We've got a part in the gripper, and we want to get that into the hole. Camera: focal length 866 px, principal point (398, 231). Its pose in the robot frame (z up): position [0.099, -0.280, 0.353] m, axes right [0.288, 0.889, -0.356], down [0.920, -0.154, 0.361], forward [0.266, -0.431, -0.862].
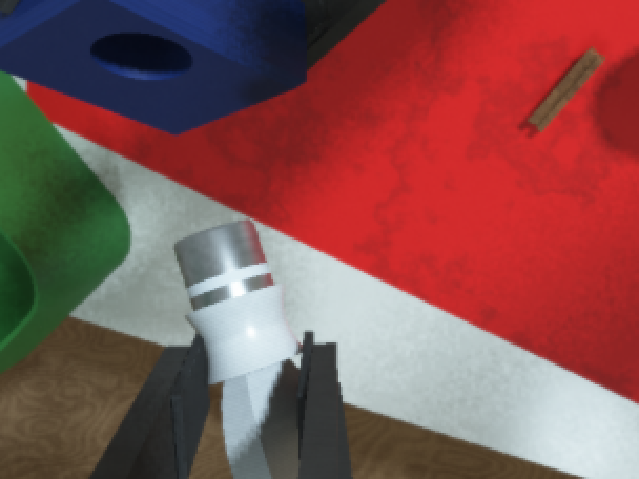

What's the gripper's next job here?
Swing the part's rear end 20 degrees to the left and 8 degrees nearer to the camera, pivoting on its tip. Move the part 11.9 mm to the left and 10.4 mm nearer to the camera. Then slide it straight in.
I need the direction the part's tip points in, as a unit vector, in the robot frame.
[-0.94, -0.17, -0.29]
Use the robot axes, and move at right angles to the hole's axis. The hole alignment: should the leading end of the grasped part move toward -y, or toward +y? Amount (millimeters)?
-y, 1.9 mm
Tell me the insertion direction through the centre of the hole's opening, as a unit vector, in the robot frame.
[-0.81, 0.00, -0.58]
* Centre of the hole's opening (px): (142, 57)
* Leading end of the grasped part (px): (213, 232)
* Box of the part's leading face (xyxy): [174, 219, 250, 245]
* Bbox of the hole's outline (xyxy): [90, 32, 192, 79]
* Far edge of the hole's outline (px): (143, 79)
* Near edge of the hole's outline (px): (141, 33)
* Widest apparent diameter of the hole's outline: 103 px
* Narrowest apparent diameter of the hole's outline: 46 px
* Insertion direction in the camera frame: [-0.03, -0.96, 0.29]
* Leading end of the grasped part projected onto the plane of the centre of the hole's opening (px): (218, 93)
